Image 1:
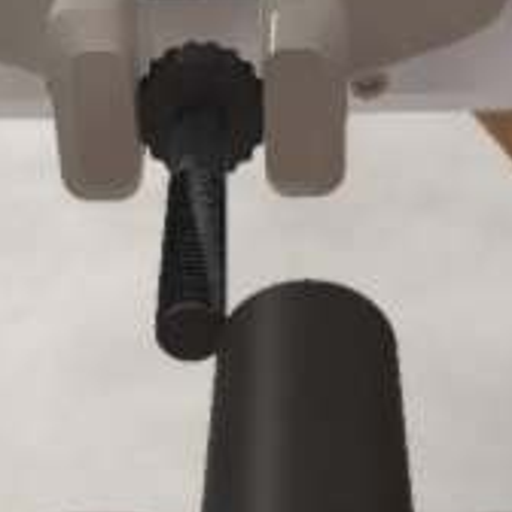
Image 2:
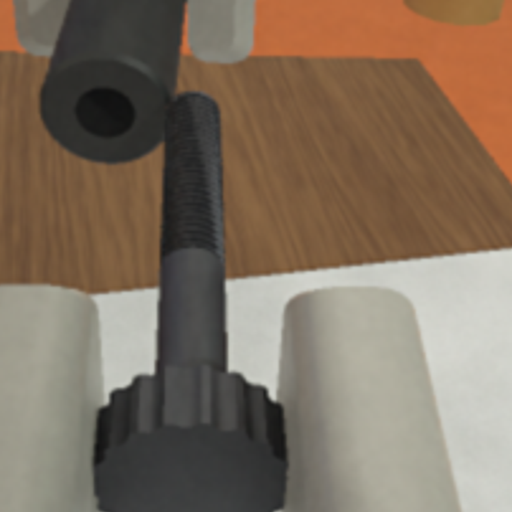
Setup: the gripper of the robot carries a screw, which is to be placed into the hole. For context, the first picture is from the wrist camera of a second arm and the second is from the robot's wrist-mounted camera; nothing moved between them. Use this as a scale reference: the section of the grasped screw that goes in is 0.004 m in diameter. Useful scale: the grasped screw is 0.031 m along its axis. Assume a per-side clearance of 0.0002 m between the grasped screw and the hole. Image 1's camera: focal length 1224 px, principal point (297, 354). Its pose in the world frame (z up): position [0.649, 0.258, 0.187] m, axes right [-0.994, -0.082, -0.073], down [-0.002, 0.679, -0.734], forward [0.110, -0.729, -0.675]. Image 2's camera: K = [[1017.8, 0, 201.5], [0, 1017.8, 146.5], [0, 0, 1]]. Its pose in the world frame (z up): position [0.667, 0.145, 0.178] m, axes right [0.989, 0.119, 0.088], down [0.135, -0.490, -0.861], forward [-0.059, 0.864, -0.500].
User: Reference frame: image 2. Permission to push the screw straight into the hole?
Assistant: Not yet. Tilt the screw's rear end 3° to the left, pivoting on its tip. Shift the screw 6.2 mm to the left and 1.6 mm away from the viewer. Then guide it straight in.
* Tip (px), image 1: (190, 335)
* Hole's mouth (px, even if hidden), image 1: (307, 349)
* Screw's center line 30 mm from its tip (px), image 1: (201, 105)
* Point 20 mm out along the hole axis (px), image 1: (307, 172)
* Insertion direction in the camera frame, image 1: [-0.01, 0.60, -0.80]
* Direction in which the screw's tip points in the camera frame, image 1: [0.04, 0.58, -0.81]
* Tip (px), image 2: (193, 112)
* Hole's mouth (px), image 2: (105, 112)
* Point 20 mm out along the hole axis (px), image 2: (61, 309)
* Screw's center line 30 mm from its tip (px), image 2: (191, 474)
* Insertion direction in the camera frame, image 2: [0.04, -0.58, 0.81]
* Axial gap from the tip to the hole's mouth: 0.5 mm
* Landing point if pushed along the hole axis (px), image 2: (193, 108)
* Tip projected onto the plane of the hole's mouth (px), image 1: (189, 340)
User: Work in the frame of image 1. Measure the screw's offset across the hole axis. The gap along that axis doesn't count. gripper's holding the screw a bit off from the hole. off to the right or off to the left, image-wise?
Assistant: to the left
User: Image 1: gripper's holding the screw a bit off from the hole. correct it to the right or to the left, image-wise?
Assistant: to the right
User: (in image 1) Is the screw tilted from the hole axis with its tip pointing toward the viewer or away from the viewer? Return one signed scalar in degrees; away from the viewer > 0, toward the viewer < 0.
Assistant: -2
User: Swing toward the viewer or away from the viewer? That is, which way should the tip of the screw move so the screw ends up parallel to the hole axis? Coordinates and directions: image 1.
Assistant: Away
